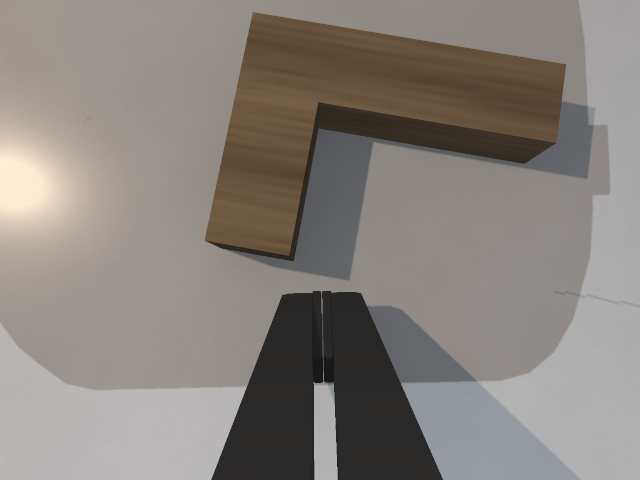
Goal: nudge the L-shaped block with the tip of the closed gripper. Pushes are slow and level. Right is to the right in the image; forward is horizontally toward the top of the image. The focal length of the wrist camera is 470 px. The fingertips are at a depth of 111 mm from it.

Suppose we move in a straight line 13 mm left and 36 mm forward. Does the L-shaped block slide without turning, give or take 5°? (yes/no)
no
